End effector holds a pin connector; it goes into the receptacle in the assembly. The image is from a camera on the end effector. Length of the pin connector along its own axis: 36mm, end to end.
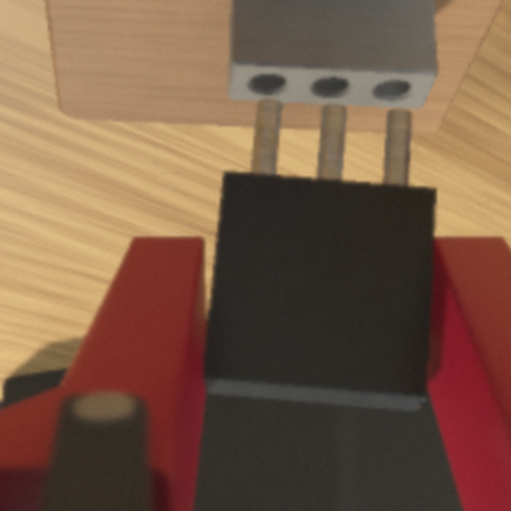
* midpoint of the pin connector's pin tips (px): [334, 108]
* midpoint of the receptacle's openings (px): [331, 87]
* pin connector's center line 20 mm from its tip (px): [322, 263]
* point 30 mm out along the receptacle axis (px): [336, 313]
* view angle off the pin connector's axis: 65°
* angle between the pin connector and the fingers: 53°
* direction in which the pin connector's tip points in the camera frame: [0.09, -0.94, 0.32]
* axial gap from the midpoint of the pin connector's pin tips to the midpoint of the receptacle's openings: 4.4 mm
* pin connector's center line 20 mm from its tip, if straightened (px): [338, 260]
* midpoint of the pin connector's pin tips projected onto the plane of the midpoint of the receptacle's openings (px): [333, 77]
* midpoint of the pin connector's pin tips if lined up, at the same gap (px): [332, 118]
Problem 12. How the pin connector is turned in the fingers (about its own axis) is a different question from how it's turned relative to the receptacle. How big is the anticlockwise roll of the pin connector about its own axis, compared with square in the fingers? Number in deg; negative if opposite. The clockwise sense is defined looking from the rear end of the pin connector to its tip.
0
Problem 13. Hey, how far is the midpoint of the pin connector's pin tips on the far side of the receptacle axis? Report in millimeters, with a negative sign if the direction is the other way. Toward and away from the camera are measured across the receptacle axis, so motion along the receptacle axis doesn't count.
-2.6
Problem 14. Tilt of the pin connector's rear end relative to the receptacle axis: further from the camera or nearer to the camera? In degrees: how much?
3° further
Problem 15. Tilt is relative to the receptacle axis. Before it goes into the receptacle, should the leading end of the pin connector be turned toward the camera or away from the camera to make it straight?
away
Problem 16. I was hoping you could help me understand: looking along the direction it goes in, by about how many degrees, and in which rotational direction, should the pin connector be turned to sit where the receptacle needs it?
6° clockwise
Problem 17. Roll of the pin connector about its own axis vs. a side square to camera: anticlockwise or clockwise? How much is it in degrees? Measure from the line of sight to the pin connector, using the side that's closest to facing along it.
1° clockwise
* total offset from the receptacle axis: 2.6 mm
